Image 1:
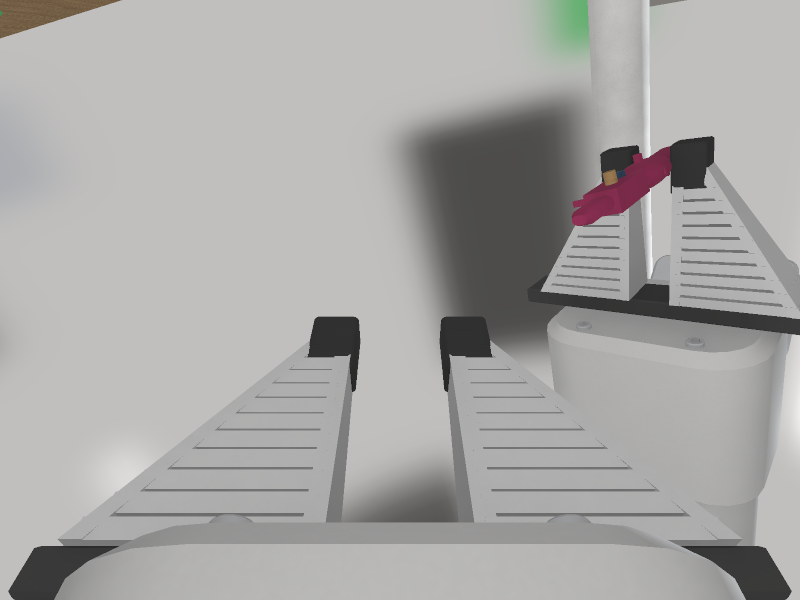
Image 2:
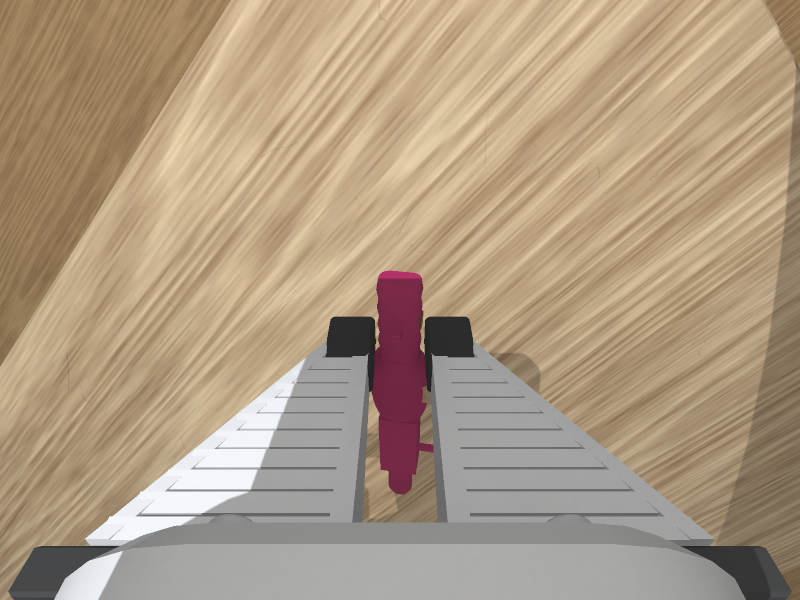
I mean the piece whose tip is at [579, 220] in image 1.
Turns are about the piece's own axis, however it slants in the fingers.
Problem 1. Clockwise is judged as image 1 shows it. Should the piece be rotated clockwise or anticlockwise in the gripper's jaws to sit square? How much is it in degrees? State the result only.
Clockwise, 9.7°
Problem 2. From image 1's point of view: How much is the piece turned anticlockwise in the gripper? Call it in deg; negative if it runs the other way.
9.7
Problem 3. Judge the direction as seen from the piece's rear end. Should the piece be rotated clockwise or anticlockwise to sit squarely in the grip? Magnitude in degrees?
Anticlockwise, 9.7°
